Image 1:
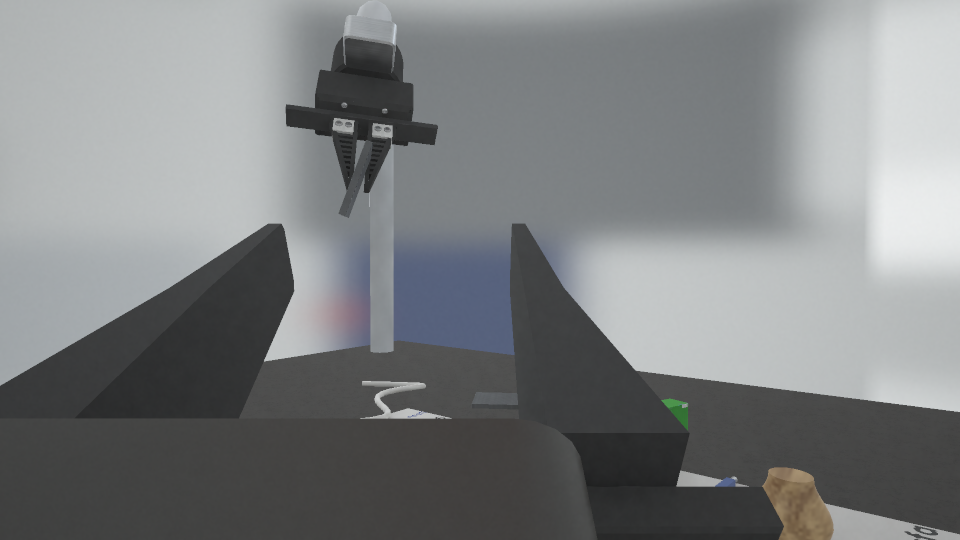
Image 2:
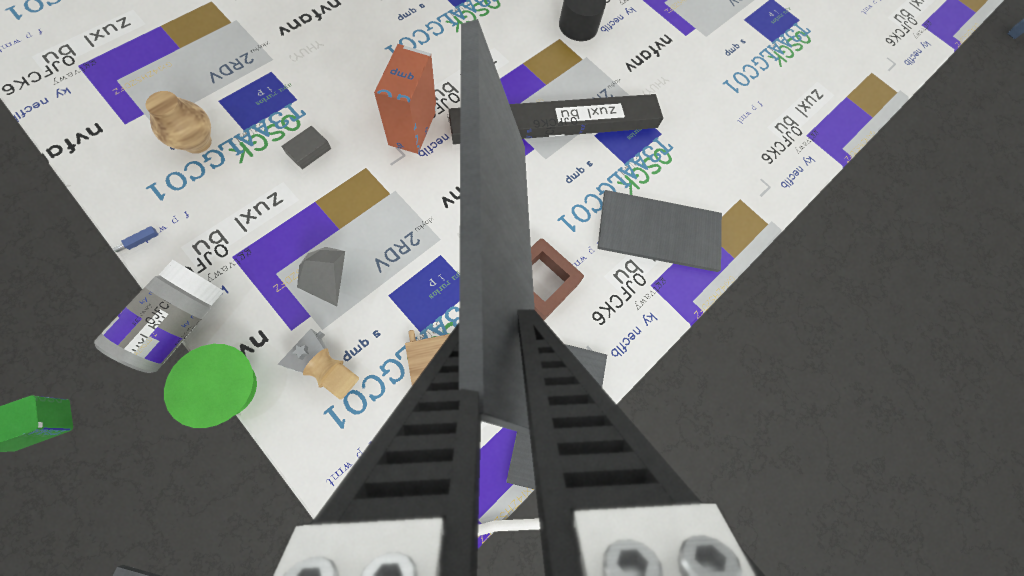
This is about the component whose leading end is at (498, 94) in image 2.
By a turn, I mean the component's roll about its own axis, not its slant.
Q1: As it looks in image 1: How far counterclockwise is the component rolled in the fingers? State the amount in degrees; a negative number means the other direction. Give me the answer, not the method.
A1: -16
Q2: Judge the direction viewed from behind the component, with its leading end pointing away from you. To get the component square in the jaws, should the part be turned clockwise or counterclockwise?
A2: clockwise
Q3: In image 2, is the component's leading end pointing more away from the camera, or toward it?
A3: away
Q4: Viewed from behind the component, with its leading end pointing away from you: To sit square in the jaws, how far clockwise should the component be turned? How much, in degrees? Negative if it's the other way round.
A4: 16
